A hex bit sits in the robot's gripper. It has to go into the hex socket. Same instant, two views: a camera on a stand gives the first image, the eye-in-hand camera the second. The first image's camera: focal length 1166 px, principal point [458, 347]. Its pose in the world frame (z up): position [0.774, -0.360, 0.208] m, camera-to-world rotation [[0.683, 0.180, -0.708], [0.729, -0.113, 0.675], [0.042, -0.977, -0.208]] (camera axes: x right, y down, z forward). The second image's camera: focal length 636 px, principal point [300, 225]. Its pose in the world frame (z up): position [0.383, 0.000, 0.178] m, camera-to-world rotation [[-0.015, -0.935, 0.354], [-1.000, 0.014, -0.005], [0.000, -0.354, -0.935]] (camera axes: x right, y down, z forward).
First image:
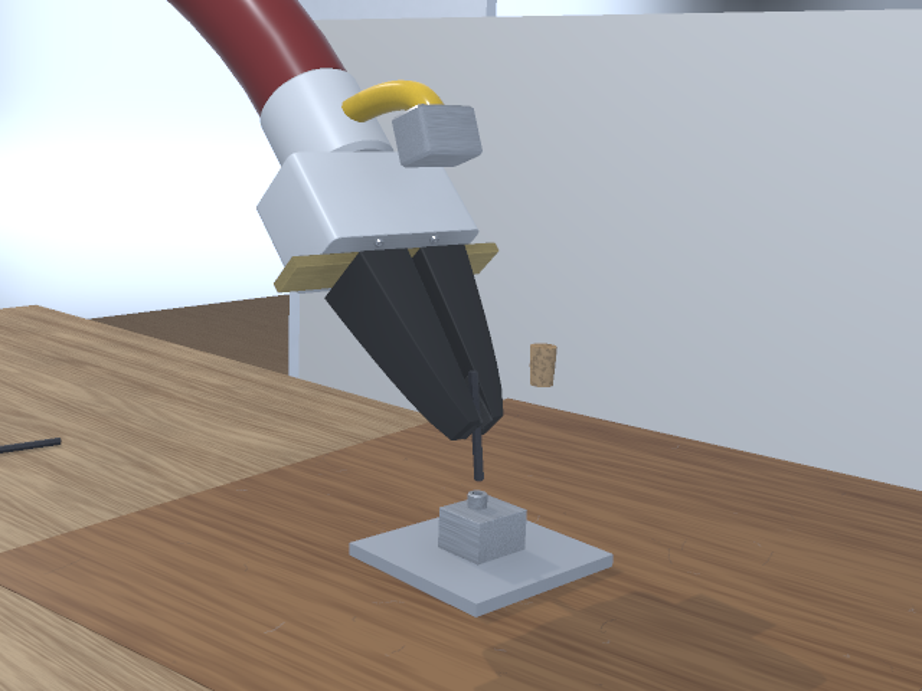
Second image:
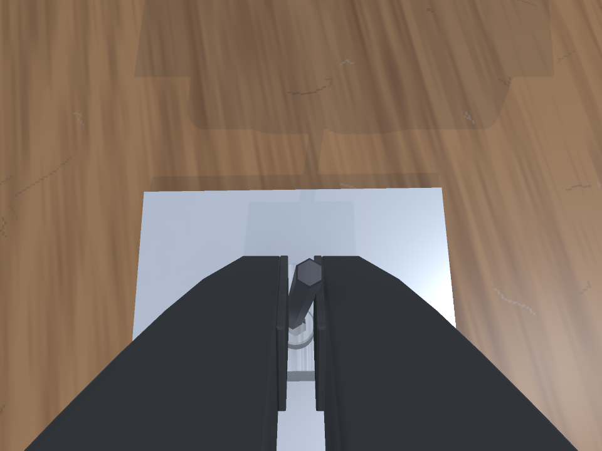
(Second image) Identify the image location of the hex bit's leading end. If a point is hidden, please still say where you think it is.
[292, 319]
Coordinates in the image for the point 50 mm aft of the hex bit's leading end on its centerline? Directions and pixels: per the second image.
[309, 274]
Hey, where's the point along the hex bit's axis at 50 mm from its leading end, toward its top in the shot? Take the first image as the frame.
[473, 374]
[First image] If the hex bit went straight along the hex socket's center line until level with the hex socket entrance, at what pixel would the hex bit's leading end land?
[478, 492]
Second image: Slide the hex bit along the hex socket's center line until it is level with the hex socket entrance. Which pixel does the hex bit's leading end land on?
[293, 325]
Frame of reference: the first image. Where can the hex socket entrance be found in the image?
[477, 493]
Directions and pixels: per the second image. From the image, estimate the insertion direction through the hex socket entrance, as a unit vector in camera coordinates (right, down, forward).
[0.00, 0.35, 0.94]
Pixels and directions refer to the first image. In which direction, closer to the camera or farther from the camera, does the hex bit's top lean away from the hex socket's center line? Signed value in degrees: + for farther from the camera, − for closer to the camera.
1
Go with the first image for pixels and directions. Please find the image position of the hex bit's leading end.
[479, 480]
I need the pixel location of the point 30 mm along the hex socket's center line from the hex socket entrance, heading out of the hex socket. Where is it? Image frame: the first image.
[480, 430]
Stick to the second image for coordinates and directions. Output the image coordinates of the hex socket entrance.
[295, 324]
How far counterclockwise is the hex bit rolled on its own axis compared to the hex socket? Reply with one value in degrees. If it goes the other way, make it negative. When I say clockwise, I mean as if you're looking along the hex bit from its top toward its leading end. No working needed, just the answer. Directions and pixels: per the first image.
-1
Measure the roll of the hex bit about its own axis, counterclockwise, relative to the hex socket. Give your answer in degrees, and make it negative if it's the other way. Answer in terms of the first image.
-1
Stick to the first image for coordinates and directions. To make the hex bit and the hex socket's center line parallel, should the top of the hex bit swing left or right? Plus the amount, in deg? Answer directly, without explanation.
right, 6°
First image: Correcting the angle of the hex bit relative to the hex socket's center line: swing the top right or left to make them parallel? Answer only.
right
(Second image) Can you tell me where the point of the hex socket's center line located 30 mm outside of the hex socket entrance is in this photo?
[294, 291]
